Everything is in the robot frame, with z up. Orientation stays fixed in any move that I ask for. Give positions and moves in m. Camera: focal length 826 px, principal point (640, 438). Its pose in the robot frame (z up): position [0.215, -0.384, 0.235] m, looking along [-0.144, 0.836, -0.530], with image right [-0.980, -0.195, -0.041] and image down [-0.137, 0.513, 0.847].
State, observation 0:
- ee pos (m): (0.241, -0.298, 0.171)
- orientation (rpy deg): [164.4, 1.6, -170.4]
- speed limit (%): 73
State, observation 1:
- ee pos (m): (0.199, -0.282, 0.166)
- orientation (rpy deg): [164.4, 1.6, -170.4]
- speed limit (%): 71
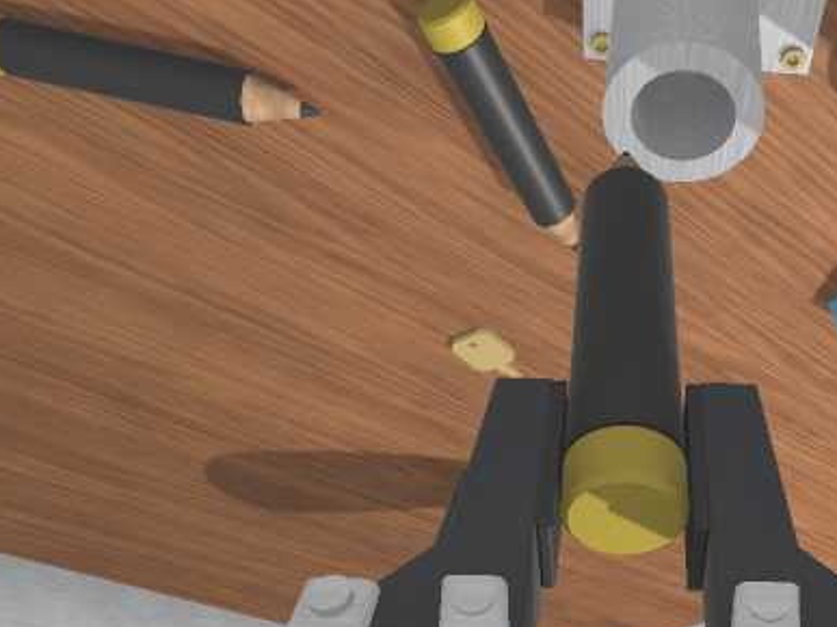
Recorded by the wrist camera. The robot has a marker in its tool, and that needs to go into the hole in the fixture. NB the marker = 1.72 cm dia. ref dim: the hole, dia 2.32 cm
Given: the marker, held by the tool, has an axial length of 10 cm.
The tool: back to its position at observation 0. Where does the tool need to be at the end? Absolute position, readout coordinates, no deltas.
(0.241, -0.298, 0.171)

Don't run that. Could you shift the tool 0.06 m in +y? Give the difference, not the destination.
(0.000, 0.060, 0.000)
